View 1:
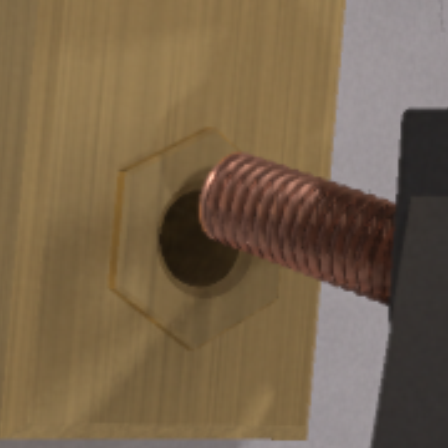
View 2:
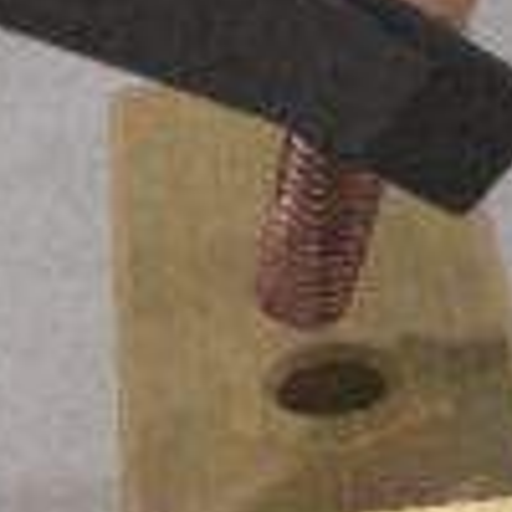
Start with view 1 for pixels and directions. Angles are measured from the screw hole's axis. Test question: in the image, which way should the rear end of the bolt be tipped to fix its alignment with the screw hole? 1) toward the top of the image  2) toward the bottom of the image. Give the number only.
1
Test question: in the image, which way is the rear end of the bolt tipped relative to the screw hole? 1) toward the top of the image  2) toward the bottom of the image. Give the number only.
2
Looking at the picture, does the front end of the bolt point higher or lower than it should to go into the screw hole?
higher
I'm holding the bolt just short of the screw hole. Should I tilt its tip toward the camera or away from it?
Away from the camera.
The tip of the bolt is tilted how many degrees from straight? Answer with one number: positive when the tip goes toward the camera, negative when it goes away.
+16°
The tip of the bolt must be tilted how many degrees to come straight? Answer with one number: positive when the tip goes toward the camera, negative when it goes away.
-16°
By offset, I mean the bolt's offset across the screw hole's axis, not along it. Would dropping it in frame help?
Yes
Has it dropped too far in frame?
No
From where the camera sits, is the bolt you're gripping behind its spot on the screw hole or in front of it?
In front
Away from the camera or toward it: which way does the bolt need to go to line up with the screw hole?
away
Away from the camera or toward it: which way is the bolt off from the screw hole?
toward
